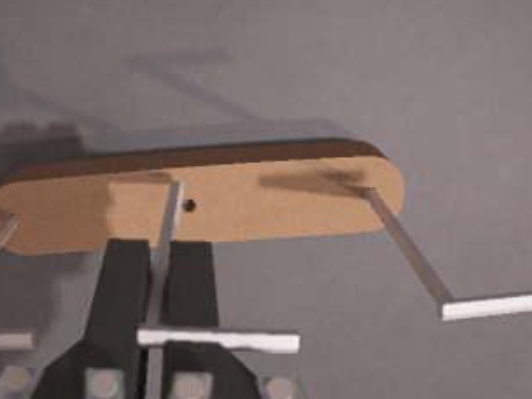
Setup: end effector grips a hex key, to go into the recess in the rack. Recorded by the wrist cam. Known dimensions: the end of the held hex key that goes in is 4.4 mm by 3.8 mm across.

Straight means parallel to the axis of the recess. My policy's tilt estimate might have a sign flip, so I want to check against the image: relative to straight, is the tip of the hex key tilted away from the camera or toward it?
The tip is tilted toward the camera.

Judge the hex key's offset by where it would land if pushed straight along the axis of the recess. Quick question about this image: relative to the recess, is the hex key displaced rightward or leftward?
It's displaced leftward.

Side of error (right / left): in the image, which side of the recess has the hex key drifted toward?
Left

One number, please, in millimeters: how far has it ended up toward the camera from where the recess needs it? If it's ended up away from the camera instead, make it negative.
+8.3 mm

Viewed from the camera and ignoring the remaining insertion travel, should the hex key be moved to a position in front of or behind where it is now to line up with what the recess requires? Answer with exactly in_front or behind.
behind
